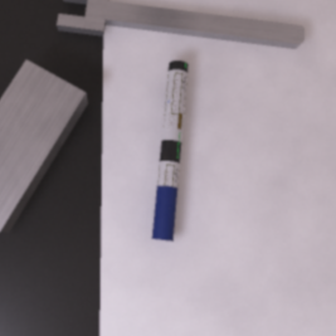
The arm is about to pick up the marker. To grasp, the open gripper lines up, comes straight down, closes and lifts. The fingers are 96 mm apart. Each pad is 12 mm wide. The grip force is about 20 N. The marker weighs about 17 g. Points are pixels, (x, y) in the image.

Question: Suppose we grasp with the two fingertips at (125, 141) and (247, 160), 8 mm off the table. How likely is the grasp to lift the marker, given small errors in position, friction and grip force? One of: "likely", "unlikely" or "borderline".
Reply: likely
